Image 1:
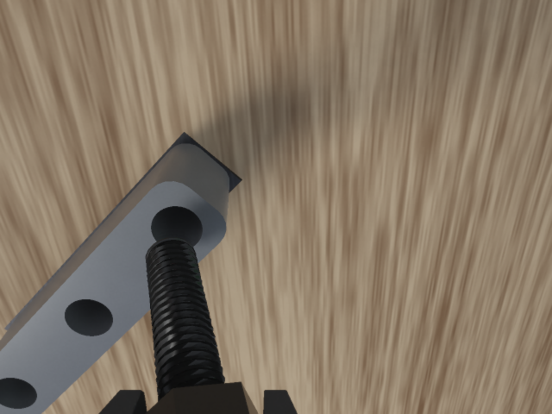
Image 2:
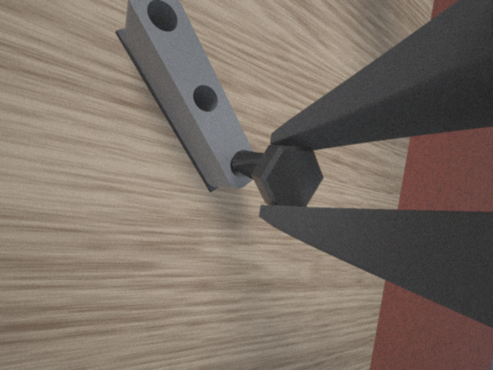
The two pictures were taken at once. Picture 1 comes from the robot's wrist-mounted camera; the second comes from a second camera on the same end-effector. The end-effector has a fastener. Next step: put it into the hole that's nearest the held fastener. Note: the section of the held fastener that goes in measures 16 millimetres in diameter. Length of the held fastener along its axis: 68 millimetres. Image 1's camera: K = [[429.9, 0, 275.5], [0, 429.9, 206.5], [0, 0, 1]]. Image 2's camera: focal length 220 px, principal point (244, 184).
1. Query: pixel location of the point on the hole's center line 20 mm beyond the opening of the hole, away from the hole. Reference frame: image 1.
(167, 261)

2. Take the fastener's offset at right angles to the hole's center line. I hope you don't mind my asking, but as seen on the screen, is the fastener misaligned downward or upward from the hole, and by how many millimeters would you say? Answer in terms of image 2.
Upward, 2.6 mm

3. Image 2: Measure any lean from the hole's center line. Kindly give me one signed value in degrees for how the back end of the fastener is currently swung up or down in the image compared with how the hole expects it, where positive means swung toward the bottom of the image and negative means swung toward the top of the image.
+8°

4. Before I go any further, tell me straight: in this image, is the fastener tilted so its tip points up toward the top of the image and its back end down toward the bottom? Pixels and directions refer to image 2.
Yes

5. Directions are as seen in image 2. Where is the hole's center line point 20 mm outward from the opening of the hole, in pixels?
(256, 163)

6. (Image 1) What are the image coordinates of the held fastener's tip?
(170, 255)

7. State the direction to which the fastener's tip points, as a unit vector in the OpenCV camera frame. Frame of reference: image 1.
[-0.29, -0.56, 0.77]

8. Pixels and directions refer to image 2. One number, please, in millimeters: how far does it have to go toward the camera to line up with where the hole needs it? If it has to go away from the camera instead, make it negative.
-3.6 mm

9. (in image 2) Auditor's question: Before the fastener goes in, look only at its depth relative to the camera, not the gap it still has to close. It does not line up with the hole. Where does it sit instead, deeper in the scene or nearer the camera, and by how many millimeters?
Nearer the camera, 3.6 mm

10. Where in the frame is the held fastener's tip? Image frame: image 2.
(242, 161)

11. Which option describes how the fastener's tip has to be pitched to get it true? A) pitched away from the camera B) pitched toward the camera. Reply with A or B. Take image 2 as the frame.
B

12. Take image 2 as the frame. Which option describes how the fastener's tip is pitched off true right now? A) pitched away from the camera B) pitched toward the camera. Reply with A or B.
A

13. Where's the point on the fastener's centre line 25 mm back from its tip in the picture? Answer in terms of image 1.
(180, 313)

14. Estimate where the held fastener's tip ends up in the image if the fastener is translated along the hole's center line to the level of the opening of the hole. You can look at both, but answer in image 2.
(235, 162)

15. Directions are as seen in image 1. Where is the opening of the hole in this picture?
(177, 229)

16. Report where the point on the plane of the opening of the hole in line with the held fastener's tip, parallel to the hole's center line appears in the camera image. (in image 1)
(175, 240)

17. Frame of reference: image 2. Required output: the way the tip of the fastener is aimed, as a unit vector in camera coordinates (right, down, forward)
[-0.31, -0.20, 0.93]

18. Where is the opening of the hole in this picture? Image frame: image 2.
(240, 165)

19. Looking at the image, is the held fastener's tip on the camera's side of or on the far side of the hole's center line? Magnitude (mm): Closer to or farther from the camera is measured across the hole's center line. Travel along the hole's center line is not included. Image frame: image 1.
4.4 mm to the far side

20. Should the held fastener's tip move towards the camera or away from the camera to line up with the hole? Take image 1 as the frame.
towards

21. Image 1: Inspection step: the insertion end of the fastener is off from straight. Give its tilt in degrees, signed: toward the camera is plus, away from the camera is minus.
6°

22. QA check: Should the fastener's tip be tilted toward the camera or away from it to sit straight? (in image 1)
The tip should be tilted 6° away from the camera.
